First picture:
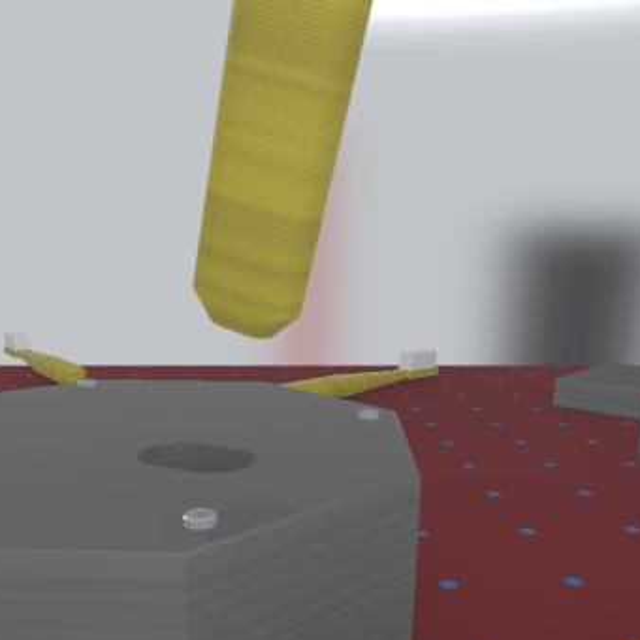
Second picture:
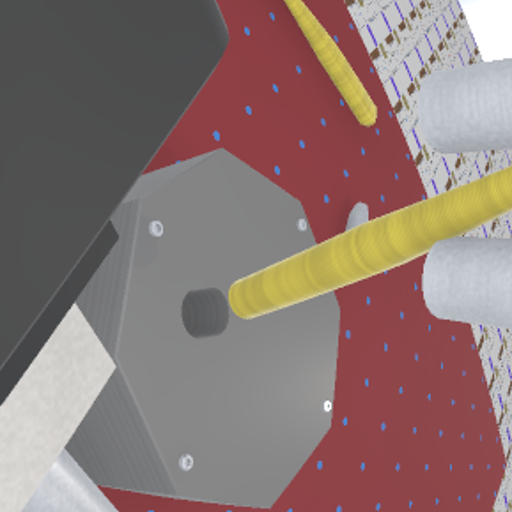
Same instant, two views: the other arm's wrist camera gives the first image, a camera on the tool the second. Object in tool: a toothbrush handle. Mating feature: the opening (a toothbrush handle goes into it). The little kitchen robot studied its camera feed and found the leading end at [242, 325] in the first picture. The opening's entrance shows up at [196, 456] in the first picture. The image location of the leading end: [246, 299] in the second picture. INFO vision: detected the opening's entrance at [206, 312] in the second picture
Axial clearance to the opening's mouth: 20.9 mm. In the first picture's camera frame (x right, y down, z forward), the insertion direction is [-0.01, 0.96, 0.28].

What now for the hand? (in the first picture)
Swing the toothbrush handle's tail end 10.2° left and 15.8° farther from the camera, pivoting on its leading end. Roll it 5.2° clockwise, as seen from its tail end. Move the toothbrush handle 7.1 mm left and 6.8 mm farther from the camera. Then slide it straight in.
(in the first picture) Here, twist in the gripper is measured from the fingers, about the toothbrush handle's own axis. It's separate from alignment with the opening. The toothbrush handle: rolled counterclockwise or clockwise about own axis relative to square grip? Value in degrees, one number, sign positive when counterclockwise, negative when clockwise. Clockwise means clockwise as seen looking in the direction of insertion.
+8.1
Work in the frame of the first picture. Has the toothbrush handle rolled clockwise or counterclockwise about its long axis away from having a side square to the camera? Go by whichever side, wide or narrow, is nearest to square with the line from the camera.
clockwise
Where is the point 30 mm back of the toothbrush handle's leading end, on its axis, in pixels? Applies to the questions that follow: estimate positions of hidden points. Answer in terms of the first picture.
[285, 90]
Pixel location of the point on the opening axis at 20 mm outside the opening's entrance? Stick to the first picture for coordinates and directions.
[192, 326]
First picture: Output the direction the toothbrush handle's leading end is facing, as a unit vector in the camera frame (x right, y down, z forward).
[-0.22, 0.84, 0.50]
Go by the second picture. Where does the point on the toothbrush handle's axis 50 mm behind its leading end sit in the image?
[399, 237]
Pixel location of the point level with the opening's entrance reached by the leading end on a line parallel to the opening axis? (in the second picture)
[181, 308]
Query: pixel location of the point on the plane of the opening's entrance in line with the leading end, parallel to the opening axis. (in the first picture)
[244, 468]
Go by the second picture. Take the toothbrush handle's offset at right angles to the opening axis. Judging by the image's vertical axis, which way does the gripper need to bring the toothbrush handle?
Down
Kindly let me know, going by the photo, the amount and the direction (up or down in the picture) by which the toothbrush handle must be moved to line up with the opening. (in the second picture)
Down, 1.8 mm
